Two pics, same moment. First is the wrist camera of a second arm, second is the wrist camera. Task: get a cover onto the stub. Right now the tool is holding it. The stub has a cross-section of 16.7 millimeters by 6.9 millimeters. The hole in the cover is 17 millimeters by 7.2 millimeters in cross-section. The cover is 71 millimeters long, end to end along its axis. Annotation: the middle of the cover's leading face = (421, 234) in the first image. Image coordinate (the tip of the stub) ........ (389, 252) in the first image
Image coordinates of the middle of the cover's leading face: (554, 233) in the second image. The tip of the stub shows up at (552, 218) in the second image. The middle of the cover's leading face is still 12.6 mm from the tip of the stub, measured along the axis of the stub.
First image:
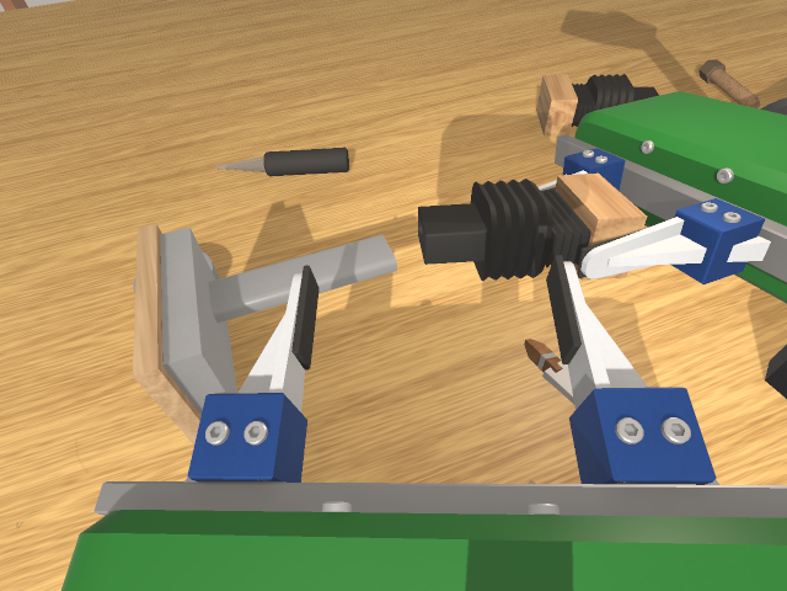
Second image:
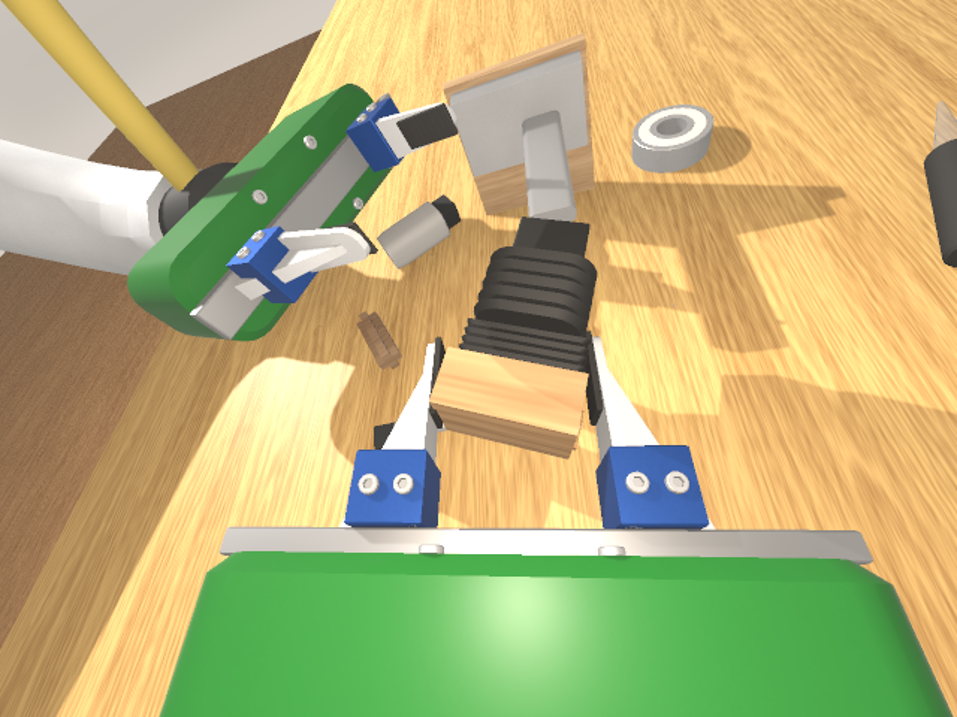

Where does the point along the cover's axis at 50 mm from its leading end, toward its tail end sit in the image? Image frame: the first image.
(556, 226)
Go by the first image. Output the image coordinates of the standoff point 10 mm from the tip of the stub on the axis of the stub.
(414, 245)
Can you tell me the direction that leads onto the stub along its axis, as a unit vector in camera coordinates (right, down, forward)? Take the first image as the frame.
[-0.94, 0.28, -0.18]
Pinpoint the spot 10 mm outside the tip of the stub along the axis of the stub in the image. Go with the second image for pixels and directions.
(555, 237)
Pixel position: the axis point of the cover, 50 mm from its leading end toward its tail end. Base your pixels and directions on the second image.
(520, 364)
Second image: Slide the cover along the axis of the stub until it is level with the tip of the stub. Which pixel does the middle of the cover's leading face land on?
(551, 208)
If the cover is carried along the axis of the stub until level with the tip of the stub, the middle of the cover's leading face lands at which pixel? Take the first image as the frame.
(388, 243)
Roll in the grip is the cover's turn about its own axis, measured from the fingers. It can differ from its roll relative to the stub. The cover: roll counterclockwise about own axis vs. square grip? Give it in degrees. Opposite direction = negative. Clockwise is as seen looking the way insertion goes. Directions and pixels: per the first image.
1
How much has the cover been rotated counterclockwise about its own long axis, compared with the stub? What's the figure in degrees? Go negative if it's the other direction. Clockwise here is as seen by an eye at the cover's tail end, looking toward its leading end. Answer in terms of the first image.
-11
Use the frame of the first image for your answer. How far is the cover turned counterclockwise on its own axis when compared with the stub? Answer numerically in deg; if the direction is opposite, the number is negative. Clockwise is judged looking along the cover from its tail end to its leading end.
-11
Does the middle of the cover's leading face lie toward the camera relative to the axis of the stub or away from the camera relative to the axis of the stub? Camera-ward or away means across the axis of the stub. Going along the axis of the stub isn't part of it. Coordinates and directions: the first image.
Toward
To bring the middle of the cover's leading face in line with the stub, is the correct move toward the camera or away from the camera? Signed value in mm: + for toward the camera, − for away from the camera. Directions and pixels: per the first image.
-3
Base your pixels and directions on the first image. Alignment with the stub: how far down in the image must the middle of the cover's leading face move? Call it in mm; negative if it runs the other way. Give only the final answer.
3
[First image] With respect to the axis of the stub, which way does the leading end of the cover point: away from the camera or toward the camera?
Away
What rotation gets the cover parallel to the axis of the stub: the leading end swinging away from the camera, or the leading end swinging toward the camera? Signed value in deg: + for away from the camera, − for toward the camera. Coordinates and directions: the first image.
-11
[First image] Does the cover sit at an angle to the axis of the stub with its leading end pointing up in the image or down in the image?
Up
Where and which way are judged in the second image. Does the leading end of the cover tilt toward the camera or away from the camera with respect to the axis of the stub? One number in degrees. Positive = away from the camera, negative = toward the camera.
-2
